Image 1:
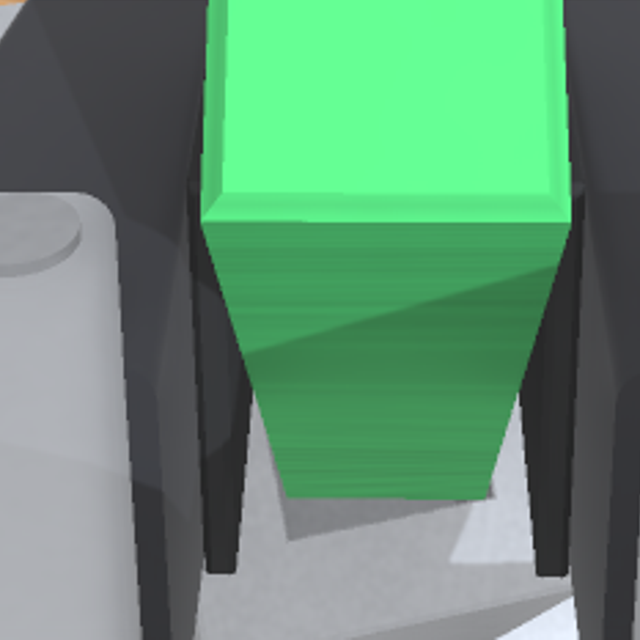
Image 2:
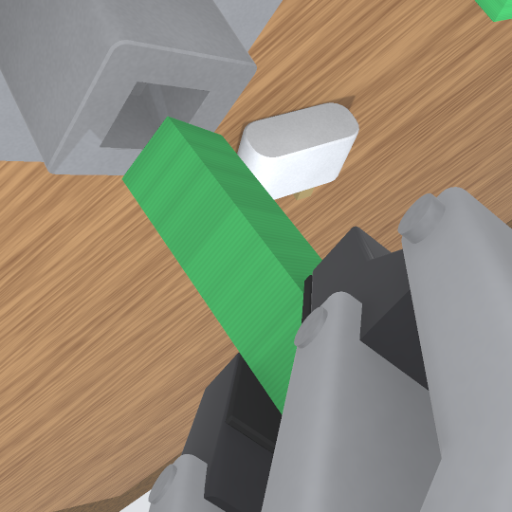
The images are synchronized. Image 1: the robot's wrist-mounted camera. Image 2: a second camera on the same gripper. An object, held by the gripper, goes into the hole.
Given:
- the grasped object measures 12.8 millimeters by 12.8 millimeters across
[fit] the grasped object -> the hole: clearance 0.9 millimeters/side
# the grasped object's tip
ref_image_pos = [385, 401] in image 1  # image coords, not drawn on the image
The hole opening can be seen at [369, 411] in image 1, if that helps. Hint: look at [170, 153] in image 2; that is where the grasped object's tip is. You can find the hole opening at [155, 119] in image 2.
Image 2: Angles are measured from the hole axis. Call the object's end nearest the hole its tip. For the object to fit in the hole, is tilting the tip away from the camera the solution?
No

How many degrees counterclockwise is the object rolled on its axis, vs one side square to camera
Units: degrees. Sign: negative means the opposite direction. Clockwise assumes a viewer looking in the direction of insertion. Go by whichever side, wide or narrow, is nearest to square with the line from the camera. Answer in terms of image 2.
26

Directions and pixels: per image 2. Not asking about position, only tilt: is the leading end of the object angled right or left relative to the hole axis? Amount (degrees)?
6° left

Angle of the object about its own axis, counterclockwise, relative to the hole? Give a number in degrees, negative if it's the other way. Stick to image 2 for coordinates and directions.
-13

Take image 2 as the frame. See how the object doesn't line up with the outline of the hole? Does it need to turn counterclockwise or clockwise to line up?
counterclockwise

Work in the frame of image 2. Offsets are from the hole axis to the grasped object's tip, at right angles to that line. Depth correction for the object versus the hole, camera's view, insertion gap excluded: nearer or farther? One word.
farther
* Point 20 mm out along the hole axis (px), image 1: [410, 344]
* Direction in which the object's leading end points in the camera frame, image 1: [0.03, 0.41, 0.91]
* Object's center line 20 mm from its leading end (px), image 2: [235, 239]
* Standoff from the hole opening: 8 mm
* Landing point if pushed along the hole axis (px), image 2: [151, 119]
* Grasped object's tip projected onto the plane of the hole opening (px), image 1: [371, 424]

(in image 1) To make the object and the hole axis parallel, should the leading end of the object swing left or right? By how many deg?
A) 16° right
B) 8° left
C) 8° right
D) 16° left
B

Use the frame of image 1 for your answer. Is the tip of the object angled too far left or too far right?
Too far right
